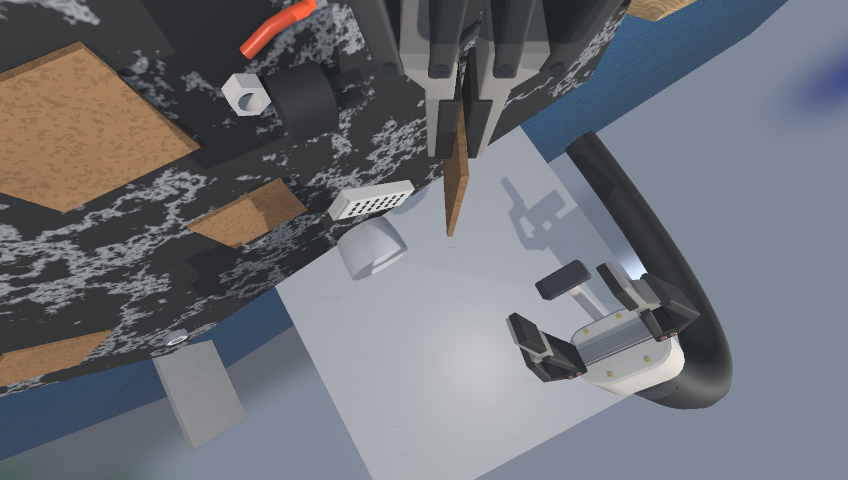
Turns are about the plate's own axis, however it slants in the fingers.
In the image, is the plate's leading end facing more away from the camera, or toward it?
Away
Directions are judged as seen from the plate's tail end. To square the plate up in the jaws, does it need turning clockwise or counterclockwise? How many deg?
2° clockwise
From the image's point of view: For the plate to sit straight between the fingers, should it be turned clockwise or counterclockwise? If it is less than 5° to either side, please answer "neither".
neither
